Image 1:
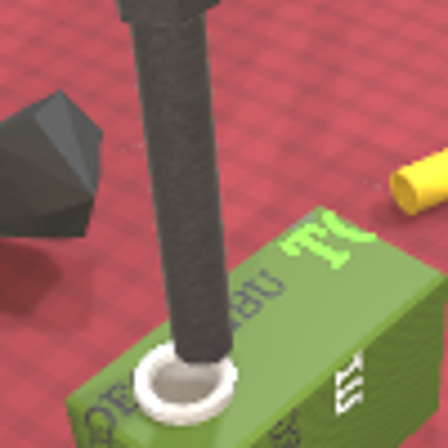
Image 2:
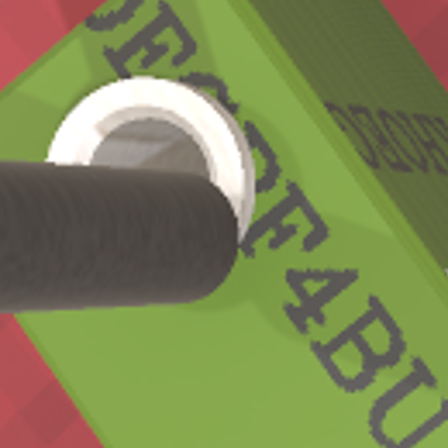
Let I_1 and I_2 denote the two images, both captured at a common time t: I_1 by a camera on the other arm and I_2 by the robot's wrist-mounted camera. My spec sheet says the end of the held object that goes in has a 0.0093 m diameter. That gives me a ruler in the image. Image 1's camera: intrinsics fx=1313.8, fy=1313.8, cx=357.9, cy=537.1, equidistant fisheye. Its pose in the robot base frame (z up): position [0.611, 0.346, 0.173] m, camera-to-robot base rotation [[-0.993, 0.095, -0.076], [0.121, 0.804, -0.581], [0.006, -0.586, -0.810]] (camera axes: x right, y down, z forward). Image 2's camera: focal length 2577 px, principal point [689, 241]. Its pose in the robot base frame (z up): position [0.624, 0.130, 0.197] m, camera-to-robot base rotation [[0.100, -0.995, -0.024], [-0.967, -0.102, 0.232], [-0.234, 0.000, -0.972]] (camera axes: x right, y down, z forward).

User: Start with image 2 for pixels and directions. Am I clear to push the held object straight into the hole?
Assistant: Not yet. Move the held object 3.6 mm up in the image and 3.9 mm farther from the camera. Then slide it straight in.
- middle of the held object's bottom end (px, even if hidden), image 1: [203, 346]
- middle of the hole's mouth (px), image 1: [184, 376]
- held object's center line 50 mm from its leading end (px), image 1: [172, 70]
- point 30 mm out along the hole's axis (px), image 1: [163, 224]
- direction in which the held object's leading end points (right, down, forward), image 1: [-0.01, 0.59, 0.81]
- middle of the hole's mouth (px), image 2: [142, 185]
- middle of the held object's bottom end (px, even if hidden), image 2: [181, 237]
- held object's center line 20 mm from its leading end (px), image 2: [44, 236]
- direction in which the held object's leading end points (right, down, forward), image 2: [0.23, 0.00, 0.97]
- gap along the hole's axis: 1.8 mm
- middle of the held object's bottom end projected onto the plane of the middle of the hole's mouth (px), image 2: [192, 237]
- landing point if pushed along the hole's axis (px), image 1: [204, 355]
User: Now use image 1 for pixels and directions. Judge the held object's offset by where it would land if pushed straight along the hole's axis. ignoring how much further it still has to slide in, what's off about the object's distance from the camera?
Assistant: it's too far
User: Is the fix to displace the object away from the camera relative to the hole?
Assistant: No
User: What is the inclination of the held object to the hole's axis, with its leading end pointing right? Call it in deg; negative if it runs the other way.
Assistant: 0.0
